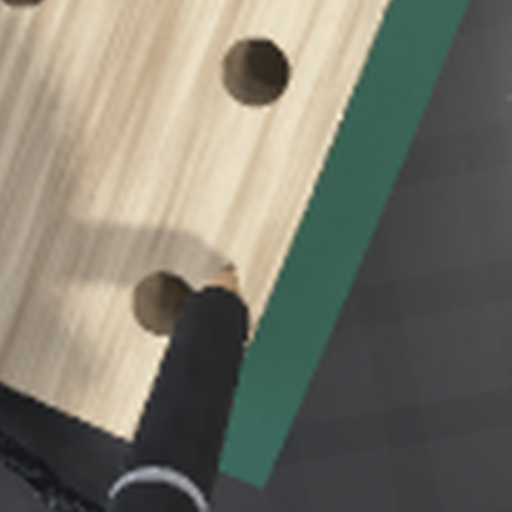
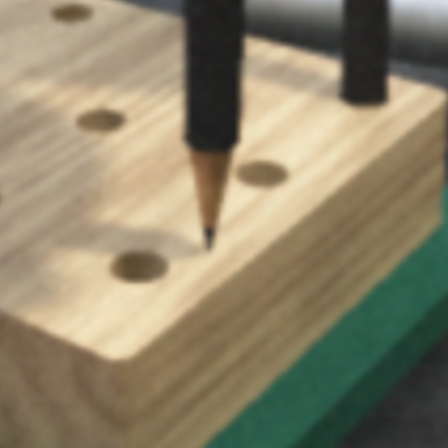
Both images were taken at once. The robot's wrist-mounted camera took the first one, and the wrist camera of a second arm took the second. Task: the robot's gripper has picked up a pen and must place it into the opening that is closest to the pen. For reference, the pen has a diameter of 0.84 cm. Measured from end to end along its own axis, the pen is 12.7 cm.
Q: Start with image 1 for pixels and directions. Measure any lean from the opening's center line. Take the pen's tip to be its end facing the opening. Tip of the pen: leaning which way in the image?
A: Left
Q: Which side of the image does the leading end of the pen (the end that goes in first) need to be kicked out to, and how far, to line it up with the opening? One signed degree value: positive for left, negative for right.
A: -2.8°
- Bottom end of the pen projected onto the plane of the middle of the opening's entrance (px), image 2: [209, 253]
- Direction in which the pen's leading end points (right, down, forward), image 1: [0.04, -0.14, 0.99]
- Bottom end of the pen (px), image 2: [209, 249]
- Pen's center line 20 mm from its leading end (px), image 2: [211, 137]
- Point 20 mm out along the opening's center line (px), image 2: [135, 148]
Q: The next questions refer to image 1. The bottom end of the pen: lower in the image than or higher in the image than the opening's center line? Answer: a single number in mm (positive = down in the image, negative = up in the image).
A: -5.9
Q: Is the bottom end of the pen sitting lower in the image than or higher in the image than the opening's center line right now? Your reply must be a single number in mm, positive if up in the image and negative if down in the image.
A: 5.9
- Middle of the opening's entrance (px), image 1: [163, 304]
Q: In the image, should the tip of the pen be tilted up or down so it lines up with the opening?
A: down
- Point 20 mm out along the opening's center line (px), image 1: [130, 350]
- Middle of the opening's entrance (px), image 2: [139, 266]
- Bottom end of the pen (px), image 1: [231, 265]
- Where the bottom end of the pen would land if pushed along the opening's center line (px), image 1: [232, 263]
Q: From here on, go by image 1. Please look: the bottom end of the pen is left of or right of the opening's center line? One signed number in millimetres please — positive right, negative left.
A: 9.3
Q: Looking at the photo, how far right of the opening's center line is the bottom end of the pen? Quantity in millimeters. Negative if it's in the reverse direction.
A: 9.3
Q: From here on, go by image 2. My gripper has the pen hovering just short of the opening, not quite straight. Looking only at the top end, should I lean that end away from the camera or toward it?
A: Away from the camera.
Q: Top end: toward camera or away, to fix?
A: away
